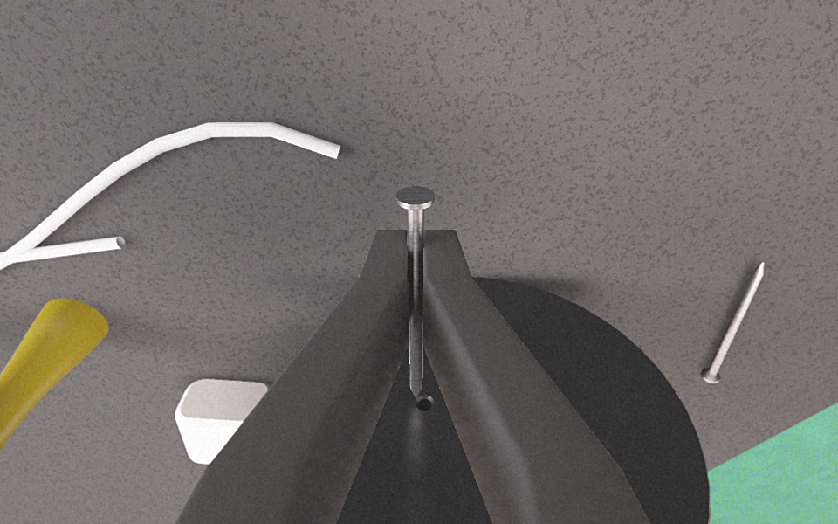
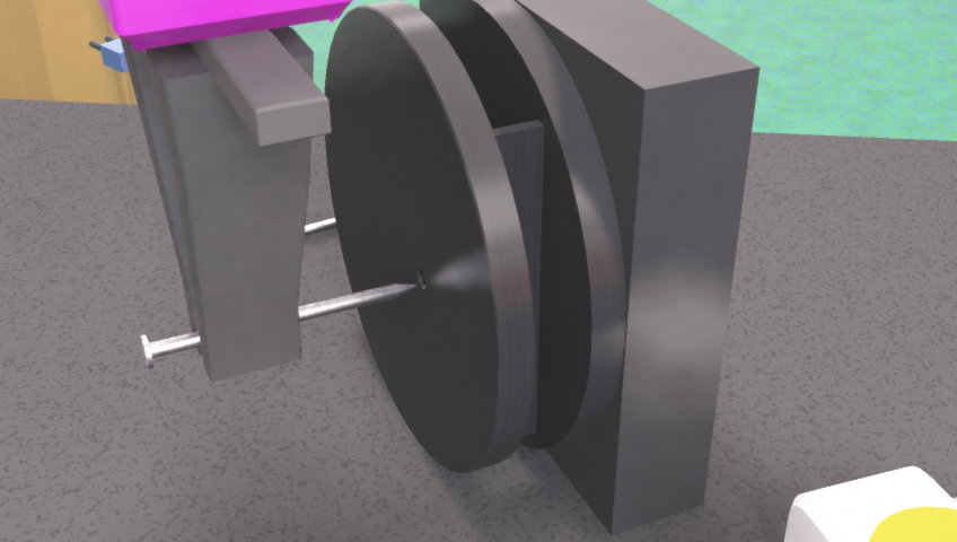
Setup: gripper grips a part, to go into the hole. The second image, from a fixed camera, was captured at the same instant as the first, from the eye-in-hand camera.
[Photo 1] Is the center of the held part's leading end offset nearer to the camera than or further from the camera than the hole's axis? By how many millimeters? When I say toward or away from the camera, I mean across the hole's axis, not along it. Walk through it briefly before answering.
Photo 1: leading end at (416, 397), hole at (424, 403)
Photo 2: leading end at (416, 285), hole at (421, 278)
Let g be the gap along the axis, d the offset away from photo 1's camera, and s the offset to the right in photo 1
s ≈ -2.2 mm
In photo 1 it looks 1.3 mm out along the axis: 0.58 g + 0.81 d + 0.01 s = 1.3
In photo 2 it looks 1.5 mm out along the axis: 0.95 g + 0.17 d + 0.25 s = 1.5
Solving: g = 2.1 mm, d = 0.1 mm
Final answer: Further, 0.1 mm
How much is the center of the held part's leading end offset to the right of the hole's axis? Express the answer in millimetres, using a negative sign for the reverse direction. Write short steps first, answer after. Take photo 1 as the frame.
Leading end at (416, 397), hole at (424, 403)
Gap along the axis ≈ 2.1 mm
Pushed straight in, it lands at (416, 402)
Its miss has a component of 8.5 px to the left
Scale that way ≈ 3.81 px/mm
Offset = 8.5 / 3.81 = 2.2 mm
Final answer: -2.2
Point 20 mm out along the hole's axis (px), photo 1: (425, 351)
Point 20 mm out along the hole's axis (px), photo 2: (335, 298)
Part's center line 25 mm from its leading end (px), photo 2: (307, 312)
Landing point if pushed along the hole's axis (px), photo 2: (424, 283)
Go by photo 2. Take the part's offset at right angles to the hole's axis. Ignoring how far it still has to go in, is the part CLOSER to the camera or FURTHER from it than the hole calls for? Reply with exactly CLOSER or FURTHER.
CLOSER
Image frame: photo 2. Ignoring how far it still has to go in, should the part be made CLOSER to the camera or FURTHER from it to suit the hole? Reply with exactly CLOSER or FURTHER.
FURTHER
